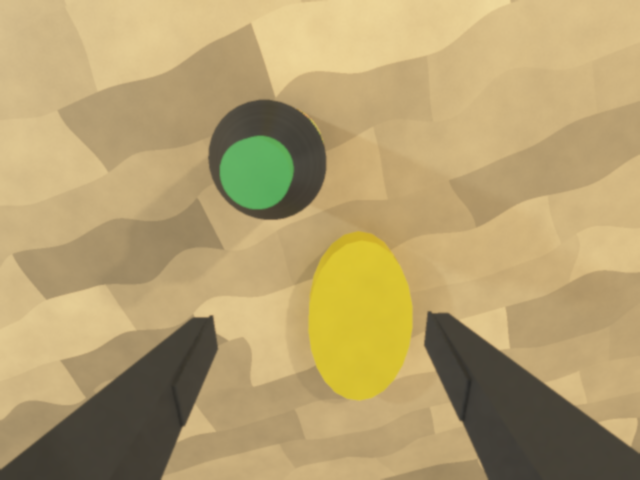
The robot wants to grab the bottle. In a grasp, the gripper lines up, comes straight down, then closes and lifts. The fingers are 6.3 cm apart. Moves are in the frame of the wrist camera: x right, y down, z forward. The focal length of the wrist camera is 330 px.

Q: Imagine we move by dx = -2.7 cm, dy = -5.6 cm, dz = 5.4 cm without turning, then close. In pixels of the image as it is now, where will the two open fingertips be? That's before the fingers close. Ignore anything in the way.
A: (195, 179) and (331, 177)

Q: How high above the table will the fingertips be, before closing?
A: 9.7 cm

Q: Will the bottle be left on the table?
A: No.

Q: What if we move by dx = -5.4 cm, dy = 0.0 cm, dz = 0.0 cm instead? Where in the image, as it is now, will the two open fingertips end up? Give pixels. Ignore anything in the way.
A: (38, 331) and (247, 328)

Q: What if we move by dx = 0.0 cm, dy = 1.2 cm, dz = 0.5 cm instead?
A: (220, 367) and (420, 363)

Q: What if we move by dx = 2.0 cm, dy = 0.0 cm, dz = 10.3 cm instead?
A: (300, 285) and (403, 283)
